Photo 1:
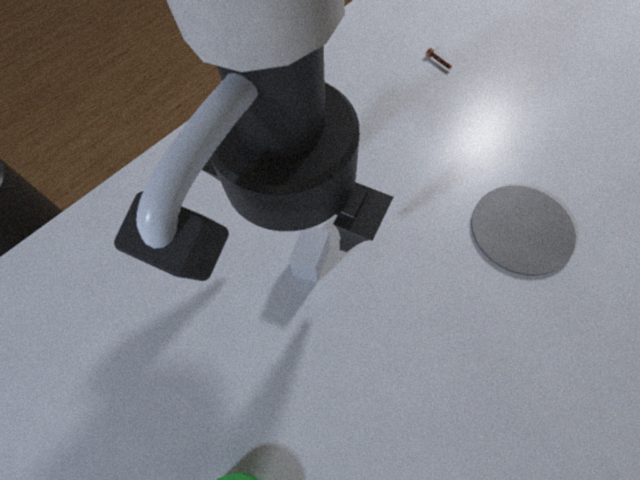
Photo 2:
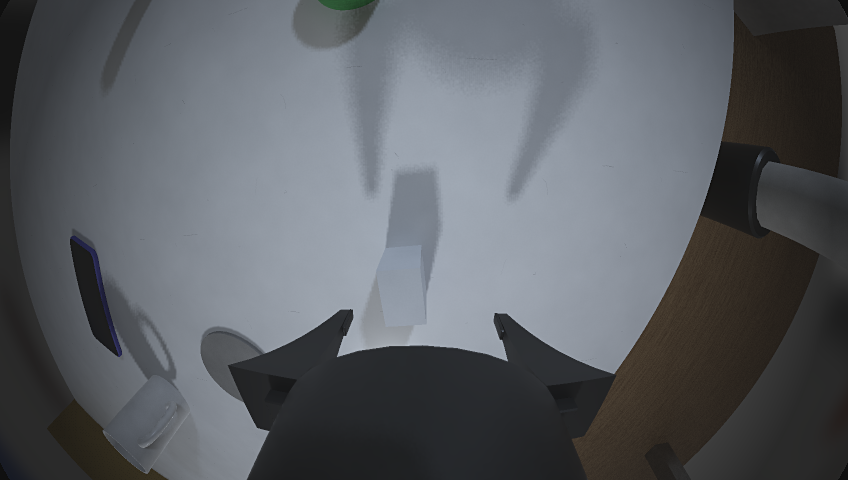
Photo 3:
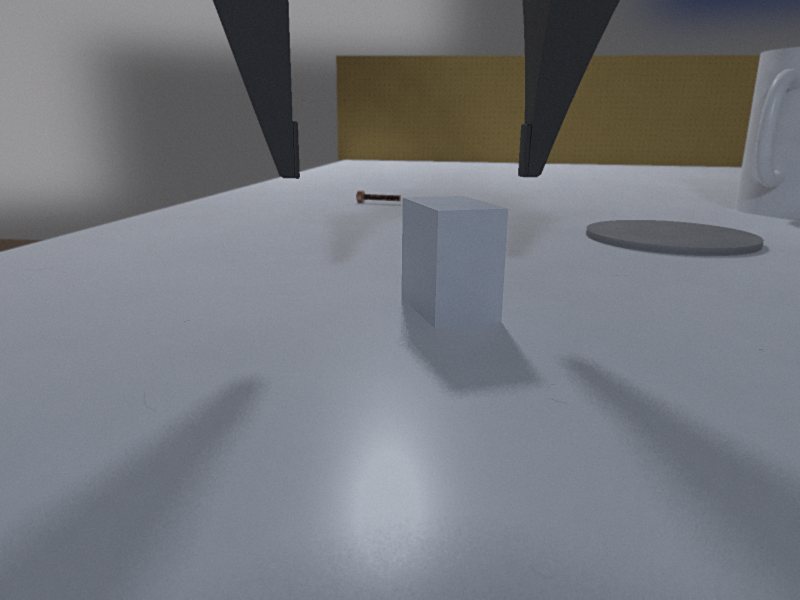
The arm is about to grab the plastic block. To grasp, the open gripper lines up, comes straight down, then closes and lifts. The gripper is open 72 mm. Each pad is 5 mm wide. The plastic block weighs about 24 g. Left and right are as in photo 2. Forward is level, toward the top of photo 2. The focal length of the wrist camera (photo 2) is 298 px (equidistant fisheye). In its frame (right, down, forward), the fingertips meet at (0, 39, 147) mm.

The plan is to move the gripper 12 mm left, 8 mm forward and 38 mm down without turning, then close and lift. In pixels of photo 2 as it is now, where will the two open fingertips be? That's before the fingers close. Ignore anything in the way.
(346, 269) and (462, 272)

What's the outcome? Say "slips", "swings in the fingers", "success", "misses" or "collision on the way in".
success
